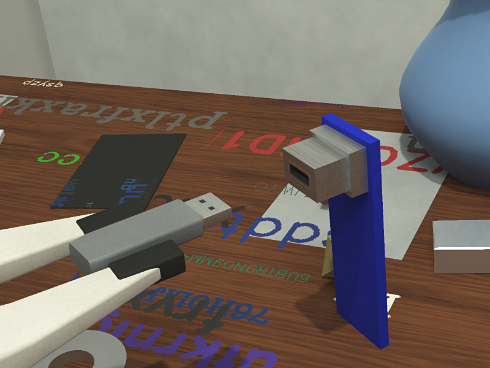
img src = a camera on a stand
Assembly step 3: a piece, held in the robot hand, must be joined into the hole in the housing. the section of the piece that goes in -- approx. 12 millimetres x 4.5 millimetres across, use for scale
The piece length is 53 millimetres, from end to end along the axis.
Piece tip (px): (220, 205)
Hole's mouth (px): (299, 175)
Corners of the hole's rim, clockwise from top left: (289, 162), (308, 175), (309, 188), (290, 174)
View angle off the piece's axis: 61°
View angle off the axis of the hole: 64°
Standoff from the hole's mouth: 32.3 mm
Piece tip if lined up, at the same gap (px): (218, 206)
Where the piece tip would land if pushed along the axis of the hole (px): (301, 173)
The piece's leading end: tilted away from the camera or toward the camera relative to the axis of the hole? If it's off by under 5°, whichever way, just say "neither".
Away
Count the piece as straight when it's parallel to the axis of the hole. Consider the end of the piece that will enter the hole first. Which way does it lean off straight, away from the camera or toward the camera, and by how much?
Away from the camera, 9°
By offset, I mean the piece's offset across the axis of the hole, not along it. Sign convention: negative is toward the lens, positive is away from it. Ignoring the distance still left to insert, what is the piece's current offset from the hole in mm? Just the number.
-2.2
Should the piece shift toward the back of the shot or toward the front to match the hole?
Toward the back
